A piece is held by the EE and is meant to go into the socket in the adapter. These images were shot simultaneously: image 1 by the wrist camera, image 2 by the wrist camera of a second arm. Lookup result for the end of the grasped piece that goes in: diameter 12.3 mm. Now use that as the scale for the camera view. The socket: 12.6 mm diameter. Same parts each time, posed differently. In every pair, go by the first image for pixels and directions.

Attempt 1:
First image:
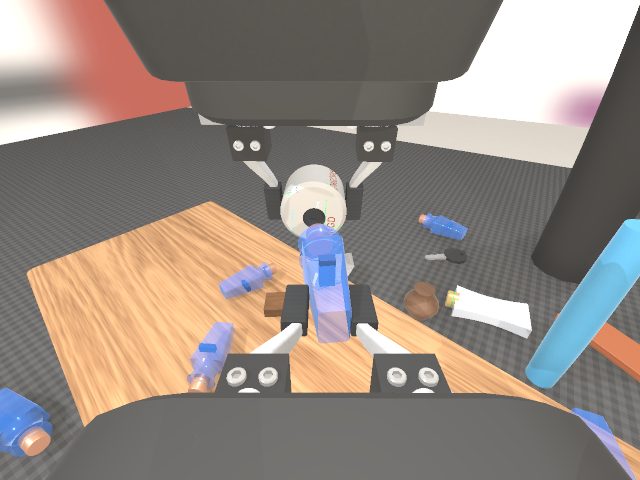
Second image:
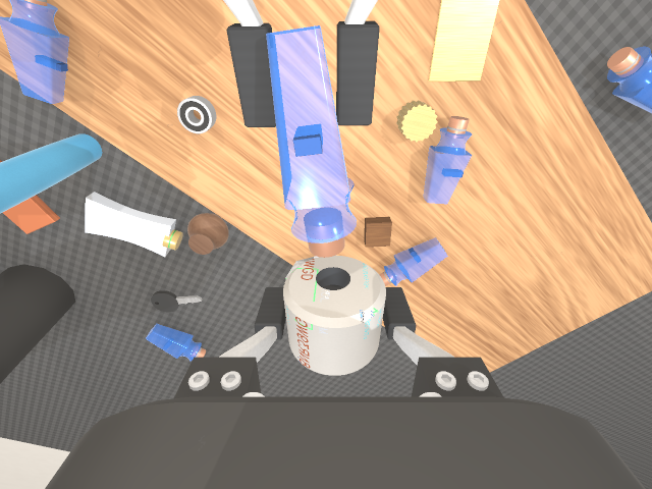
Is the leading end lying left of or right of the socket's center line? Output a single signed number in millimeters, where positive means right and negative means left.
2.2
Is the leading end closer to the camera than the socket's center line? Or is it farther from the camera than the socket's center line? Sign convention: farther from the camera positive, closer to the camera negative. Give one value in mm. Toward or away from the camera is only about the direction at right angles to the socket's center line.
1.6
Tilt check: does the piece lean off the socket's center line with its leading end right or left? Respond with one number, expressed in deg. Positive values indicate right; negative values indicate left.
-7

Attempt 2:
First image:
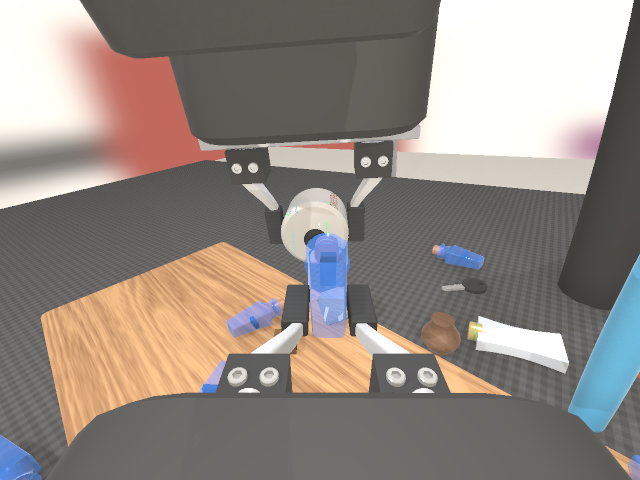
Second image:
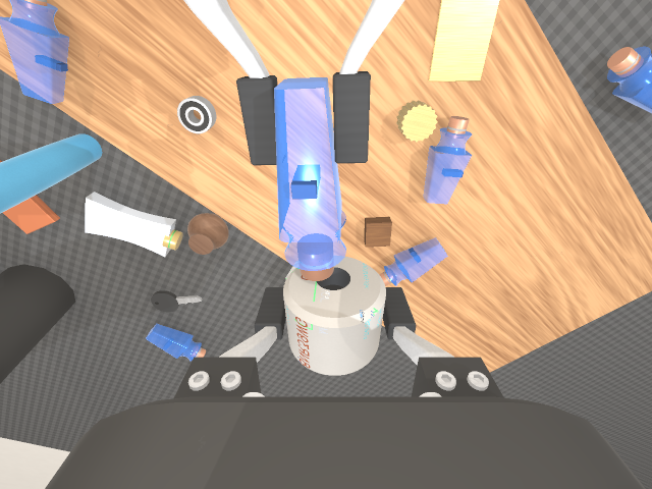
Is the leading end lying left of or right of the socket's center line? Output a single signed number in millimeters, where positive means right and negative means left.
6.1
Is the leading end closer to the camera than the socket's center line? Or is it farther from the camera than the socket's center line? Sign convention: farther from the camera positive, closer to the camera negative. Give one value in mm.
1.7
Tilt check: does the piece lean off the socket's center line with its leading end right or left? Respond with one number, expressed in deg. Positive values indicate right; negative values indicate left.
-2

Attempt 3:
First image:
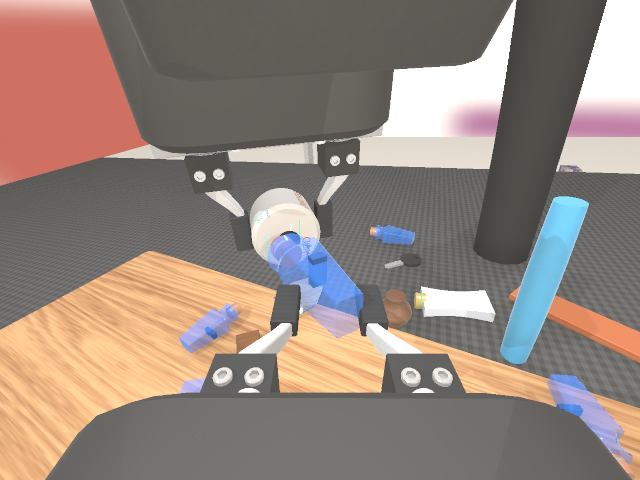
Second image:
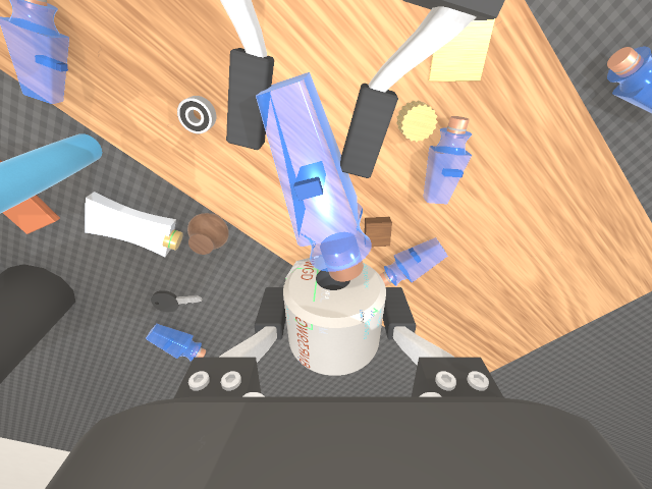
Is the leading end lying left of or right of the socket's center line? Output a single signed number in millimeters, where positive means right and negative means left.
-4.6
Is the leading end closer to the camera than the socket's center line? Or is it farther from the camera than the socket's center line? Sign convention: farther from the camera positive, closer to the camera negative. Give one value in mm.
-1.1
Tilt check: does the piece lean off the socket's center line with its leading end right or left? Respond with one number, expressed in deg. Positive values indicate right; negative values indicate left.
-16
